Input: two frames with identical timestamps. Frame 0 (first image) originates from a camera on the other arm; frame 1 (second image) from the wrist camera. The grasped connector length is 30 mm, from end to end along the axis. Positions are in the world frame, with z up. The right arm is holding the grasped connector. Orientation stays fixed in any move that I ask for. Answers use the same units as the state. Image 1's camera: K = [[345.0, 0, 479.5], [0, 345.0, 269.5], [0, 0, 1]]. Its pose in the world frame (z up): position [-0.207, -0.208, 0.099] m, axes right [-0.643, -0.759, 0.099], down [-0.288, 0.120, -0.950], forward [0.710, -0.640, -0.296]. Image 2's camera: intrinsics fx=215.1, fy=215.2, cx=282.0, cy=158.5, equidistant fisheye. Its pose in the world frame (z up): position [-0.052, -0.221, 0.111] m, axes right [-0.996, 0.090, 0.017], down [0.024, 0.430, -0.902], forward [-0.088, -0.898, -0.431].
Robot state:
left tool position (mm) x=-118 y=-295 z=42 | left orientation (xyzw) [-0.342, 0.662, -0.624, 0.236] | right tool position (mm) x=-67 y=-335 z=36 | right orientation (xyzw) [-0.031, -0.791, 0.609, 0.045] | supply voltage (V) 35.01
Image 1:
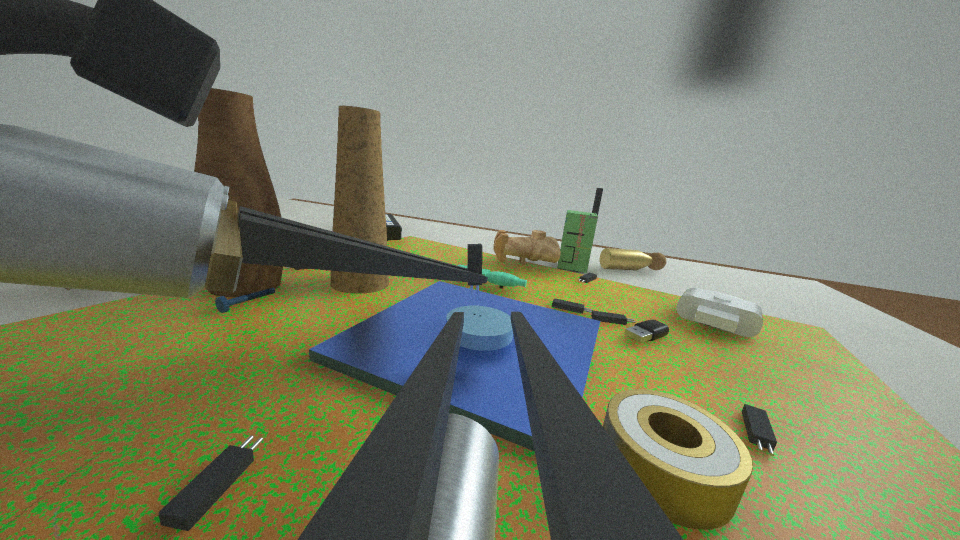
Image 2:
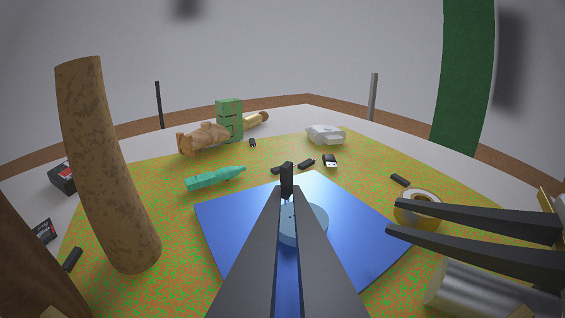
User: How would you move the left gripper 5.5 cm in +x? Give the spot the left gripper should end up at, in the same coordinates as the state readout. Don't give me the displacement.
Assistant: x=-63 y=-295 z=42
